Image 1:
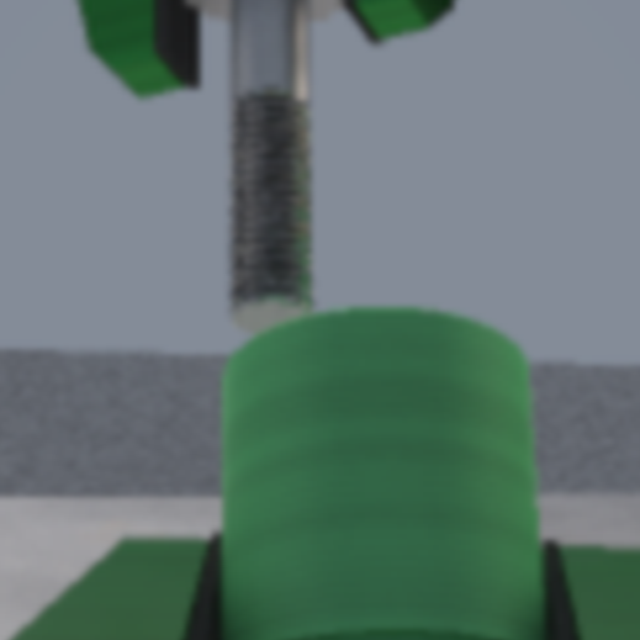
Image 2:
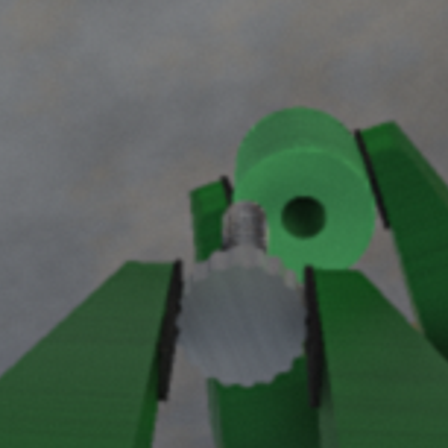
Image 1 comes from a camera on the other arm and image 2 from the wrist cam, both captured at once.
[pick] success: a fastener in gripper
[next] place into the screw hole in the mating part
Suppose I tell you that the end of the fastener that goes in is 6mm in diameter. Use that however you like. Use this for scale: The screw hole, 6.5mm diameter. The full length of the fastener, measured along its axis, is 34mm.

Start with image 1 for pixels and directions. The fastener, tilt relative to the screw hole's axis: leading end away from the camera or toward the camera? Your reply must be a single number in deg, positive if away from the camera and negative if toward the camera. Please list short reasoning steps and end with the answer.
Leading end at (272, 319)
20 mm back along its center line: (270, 75)
If it were straight, that would be at (270, 75)
The difference has a component of 0.0 px away from the camera
At about 7.3 px/mm, that's 0.0 / 7.3 = 0.0 mm
Its tail end leans asin(0.0 / 20) = 0° that way
Answer: 0

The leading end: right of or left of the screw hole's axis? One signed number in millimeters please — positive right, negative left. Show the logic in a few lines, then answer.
Leading end at (272, 319), screw hole at (375, 370)
Gap along the axis ≈ 6.0 mm
Pushed straight in, it lands at (272, 399)
Its miss has a component of 103.8 px left
Scale that way ≈ 14.88 px/mm
Offset = 103.8 / 14.88 = 7.0 mm
Answer: -7.0

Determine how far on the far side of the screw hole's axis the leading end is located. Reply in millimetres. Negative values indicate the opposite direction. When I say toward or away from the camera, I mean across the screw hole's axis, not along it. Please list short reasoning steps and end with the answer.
Image 1: leading end at (272, 319), screw hole at (375, 370)
Image 2: leading end at (245, 220), screw hole at (303, 217)
Let g be the gap along the axis, d the offset away from image 1's camera, and s the offset to the right in image 1
s ≈ -7.0 mm
In image 1 it looks 3.7 mm out along the axis: 0.91 g - 0.41 d - 0.01 s = 3.7
In image 2 it looks -0.4 mm out along the axis: 0.34 g - 0.91 d - 0.23 s = -0.4
Solving: g = 6.0 mm, d = 4.4 mm
Answer: 4.4

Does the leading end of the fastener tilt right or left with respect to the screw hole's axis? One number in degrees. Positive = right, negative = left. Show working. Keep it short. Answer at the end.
Leading end at (272, 319)
20 mm back along its center line: (270, 75)
If it were straight, that would be at (270, 75)
The difference has a component of 0.0 px right
At about 13.59 px/mm, that's 0.0 / 13.59 = 0.0 mm
Its tail end leans asin(0.0 / 20) = 0° that way
Answer: 0
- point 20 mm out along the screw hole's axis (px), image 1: (367, 112)
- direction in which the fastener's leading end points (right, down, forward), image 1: [0.02, 0.89, -0.45]
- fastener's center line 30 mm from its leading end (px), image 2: (242, 311)
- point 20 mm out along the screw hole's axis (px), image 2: (309, 271)
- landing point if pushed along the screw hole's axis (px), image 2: (246, 205)
